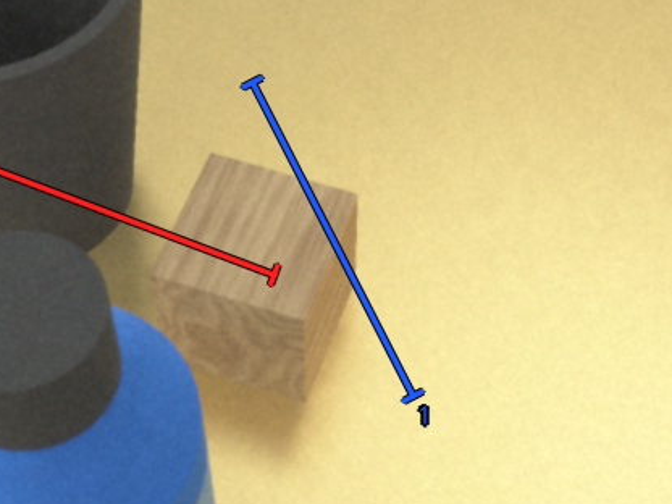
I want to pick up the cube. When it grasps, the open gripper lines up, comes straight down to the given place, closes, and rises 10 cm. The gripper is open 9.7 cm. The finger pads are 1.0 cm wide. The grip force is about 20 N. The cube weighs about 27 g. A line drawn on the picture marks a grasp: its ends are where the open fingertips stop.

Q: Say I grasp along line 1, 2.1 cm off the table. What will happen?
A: It slips out as the fingers close.
